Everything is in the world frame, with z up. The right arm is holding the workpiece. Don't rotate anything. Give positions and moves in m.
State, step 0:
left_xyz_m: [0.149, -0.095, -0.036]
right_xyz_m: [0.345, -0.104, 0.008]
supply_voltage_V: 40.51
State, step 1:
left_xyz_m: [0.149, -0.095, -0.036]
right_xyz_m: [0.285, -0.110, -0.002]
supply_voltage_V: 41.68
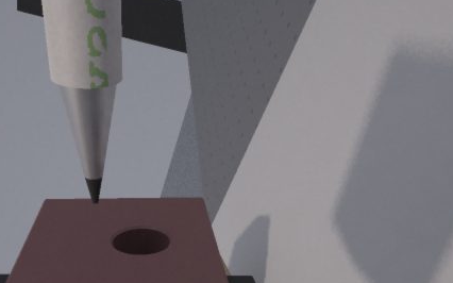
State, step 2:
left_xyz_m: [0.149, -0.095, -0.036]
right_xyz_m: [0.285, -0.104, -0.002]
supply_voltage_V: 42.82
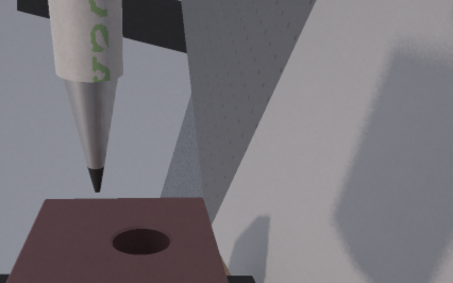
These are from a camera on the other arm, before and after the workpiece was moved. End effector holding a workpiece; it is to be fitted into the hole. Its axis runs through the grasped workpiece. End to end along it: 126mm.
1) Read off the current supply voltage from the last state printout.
42.82 V
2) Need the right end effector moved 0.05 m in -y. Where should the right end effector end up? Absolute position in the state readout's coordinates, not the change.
[0.285, -0.154, -0.002]
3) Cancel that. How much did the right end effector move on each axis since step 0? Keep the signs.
[-0.060, 0.000, -0.010]
